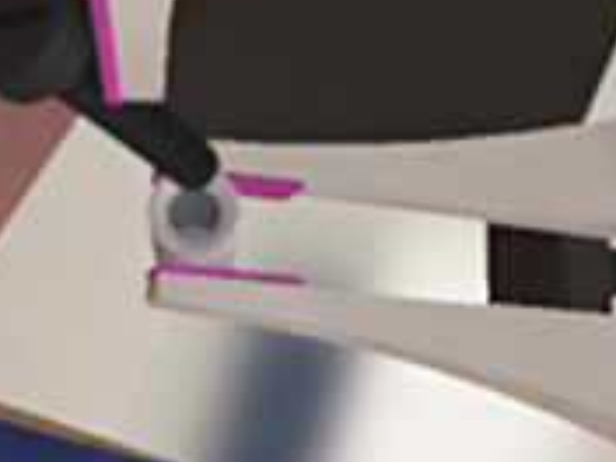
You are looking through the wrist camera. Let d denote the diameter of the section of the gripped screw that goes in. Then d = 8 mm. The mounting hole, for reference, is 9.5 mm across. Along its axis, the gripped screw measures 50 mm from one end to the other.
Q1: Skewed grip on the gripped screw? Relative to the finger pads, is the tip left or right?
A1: right

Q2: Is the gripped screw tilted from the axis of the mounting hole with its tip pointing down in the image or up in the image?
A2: down

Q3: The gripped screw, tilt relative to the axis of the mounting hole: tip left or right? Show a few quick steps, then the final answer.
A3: Tip at (196, 167)
50 mm back along its center line: (10, 20)
If it were straight, that would be at (197, 27)
The difference has a component of 191.0 px left
At about 9.42 px/mm, that's 191.0 / 9.42 = 20.3 mm
Its rear end leans asin(20.3 / 50) = 24° that way, so its tip points right
Final answer: right

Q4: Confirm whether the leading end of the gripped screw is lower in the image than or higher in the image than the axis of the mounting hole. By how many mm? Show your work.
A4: Tip at (196, 167), mounting hole at (194, 210)
Gap along the axis ≈ 27.1 mm
Pushed straight in, it lands at (196, 212)
Its miss has a component of 2.6 px down in the image
Scale that way ≈ 5.66 px/mm
Offset = 2.6 / 5.66 = 0.5 mm
Final answer: lower, 0.5 mm

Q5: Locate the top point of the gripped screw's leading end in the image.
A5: (196, 143)

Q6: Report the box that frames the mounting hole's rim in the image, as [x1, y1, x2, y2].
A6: [166, 183, 221, 237]

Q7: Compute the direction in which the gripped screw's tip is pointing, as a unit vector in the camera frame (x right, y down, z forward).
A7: [0.44, 0.27, 0.85]
